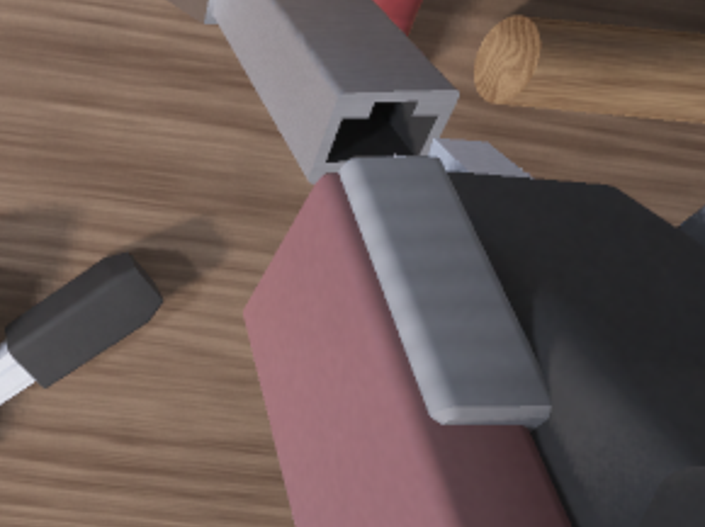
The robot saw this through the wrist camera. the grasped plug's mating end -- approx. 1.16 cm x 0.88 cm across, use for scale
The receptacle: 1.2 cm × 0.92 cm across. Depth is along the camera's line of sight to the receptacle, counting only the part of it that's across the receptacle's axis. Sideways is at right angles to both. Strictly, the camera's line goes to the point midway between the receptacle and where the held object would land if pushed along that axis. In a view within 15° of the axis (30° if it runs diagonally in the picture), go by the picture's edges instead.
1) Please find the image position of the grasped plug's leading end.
(445, 187)
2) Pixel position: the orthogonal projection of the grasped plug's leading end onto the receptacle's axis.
(443, 224)
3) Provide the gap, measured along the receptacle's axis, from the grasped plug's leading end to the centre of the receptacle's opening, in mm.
16.6 mm
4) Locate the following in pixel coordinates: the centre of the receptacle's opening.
(380, 139)
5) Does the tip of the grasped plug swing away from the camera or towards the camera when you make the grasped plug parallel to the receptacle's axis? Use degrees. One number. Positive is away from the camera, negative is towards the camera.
-24.2
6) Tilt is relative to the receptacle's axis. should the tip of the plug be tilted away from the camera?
no
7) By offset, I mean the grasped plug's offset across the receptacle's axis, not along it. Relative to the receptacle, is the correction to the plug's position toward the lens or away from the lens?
Away from the lens
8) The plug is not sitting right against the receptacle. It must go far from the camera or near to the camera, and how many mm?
Far from the camera, by 5.3 mm.
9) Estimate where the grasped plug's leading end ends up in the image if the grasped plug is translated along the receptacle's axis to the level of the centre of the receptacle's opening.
(380, 104)
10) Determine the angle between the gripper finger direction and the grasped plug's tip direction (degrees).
34.3°
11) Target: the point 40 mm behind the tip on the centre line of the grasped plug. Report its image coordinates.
(639, 401)
